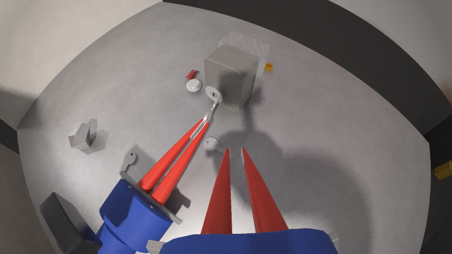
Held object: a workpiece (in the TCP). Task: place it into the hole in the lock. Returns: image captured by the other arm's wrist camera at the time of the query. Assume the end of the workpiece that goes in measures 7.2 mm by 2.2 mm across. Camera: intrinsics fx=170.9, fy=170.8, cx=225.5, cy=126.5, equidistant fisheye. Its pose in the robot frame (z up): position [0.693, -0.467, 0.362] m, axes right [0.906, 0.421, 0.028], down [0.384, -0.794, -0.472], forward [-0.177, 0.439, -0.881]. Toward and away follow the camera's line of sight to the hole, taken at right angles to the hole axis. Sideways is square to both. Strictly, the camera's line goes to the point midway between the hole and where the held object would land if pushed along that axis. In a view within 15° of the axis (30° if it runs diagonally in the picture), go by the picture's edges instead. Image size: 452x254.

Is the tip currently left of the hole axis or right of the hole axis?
Right

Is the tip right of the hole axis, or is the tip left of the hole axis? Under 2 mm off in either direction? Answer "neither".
Right

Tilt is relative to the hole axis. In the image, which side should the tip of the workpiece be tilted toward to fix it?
Right

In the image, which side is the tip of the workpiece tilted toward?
Left

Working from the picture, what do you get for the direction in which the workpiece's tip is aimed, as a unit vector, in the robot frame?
[-0.07, 1.00, -0.07]

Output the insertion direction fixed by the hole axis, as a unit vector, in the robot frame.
[0.13, 0.99, 0.00]

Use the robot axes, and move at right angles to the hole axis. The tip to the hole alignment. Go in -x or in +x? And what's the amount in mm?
-x, 8.8 mm
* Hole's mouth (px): (213, 94)
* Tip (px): (218, 98)
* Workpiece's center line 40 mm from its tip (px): (206, 119)
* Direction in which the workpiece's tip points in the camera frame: [0.36, -0.78, 0.51]
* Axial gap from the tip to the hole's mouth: 1.7 mm
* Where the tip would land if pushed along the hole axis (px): (218, 98)
